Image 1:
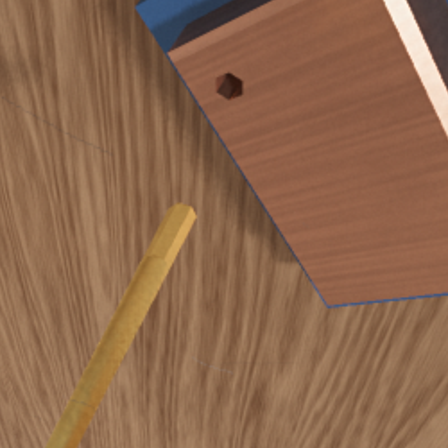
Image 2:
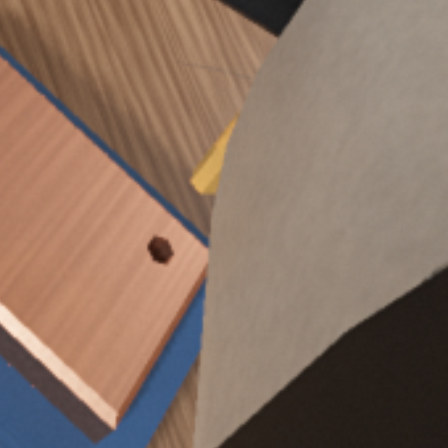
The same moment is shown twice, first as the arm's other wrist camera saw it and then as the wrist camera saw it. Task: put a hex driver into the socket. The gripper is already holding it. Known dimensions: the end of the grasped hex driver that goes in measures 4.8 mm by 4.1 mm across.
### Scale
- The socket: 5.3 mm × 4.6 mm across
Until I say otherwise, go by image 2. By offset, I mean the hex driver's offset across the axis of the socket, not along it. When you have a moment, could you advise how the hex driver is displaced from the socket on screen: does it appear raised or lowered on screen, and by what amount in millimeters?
Raised, 4 mm

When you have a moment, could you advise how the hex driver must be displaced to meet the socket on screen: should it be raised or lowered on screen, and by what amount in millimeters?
Lowered, 4 mm

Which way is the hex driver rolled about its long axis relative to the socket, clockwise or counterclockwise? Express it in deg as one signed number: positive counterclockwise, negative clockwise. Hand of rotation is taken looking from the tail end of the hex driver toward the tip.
15.8

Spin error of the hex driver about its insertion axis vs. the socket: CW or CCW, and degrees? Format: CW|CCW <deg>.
CCW 15.8

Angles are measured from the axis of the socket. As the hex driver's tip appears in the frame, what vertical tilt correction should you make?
Tip tilted up

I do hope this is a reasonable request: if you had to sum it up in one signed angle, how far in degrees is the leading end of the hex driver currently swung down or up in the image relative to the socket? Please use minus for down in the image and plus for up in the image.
-6.1°

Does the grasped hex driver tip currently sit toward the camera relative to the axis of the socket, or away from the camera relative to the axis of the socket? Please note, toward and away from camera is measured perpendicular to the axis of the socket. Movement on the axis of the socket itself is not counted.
Toward

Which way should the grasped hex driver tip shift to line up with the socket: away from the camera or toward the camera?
Away

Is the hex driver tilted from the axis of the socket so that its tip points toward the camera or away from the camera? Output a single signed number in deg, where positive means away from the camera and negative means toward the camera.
4.0
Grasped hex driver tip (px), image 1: (183, 211)
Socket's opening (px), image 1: (229, 86)
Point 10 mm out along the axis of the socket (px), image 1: (194, 136)
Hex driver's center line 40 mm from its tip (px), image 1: (71, 426)
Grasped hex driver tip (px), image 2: (203, 182)
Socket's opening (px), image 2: (160, 250)
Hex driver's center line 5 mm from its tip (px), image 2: (217, 164)
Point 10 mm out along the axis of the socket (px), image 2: (192, 222)
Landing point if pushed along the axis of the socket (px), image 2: (131, 246)
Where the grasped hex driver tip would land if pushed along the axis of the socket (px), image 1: (258, 100)

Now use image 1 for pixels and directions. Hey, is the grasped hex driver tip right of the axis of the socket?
Yes

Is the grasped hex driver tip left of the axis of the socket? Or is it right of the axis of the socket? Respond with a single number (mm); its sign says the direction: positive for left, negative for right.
-5
